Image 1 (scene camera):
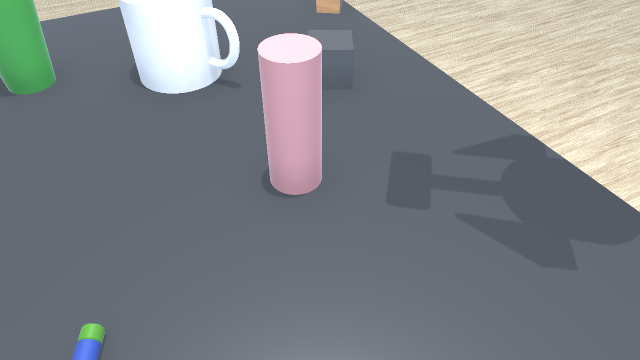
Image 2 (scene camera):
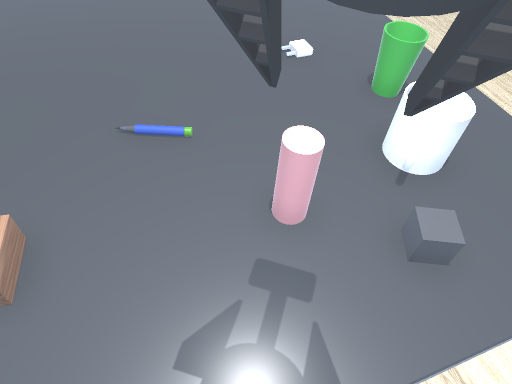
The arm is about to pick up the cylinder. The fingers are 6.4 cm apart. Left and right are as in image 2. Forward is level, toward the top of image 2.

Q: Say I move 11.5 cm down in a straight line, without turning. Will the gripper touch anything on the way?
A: No
